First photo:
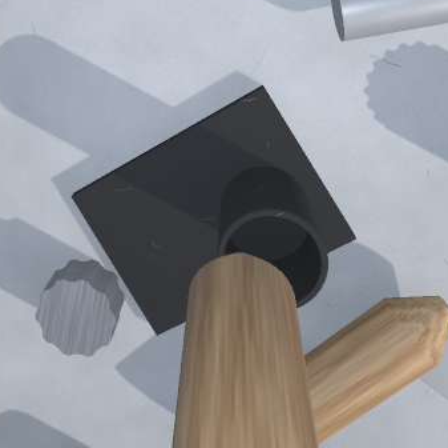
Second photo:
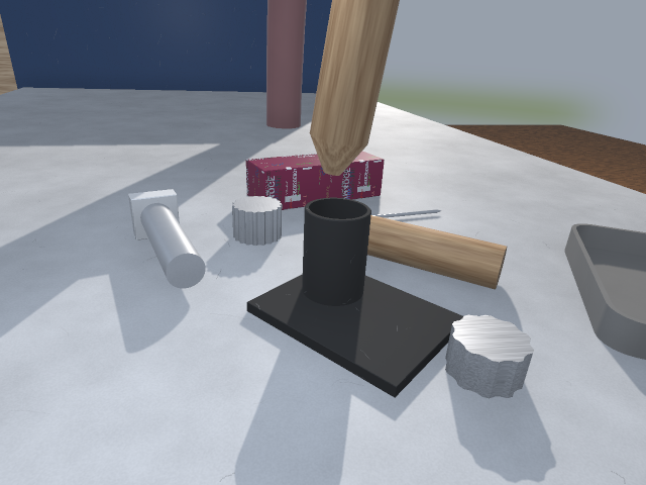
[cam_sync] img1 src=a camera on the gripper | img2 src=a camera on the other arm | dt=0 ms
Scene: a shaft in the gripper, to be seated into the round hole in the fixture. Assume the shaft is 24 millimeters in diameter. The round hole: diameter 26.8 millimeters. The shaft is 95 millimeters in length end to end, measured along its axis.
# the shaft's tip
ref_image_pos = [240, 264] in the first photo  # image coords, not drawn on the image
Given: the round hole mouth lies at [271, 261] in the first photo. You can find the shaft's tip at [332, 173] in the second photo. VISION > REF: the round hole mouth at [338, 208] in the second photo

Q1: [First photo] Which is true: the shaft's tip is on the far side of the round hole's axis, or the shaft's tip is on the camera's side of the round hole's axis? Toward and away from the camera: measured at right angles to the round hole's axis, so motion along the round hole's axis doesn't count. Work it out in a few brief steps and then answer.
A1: The first photo: tip at [240, 264], round hole at [271, 261]
The second photo: tip at [332, 173], round hole at [338, 208]
Let g be the gap along the axis, d the offset away from the first photo's camera, and s the offset to the right in the first photo
s ≈ -8.2 mm
In the first photo it looks 0.3 mm out along the axis: 0.41 g + 0.91 d + 0.05 s = 0.3
In the second photo it looks 14.4 mm out along the axis: 0.94 g + 0.15 d + 0.3 s = 14.4
Solving: g = 19.2 mm, d = -7.9 mm
Final answer: camera's side
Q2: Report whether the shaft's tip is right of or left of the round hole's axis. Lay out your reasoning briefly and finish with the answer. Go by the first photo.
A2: Tip at [240, 264], round hole at [271, 261]
Gap along the axis ≈ 19.2 mm
Pushed straight in, it lands at [239, 235]
Its miss has a component of 29.8 px left
Scale that way ≈ 3.63 px/mm
Offset = 29.8 / 3.63 = 8.2 mm
Final answer: left
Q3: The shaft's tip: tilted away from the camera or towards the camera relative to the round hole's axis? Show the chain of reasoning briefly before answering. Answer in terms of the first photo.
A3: If it were straight, the shaft would be seen about 25° from end-on
It's seen about 33° from end-on
Its back end leans 33 - 25 = 8° away from the camera, so its tip points towards the camera
Final answer: towards
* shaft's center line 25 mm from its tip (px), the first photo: [241, 332]
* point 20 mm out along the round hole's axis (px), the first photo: [276, 296]
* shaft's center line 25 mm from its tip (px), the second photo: [344, 111]
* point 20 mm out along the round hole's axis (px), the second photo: [340, 165]
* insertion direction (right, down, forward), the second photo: [-0.05, 0.91, 0.42]
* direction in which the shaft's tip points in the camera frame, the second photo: [-0.18, 0.91, 0.36]
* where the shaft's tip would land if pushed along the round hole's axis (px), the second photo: [329, 216]
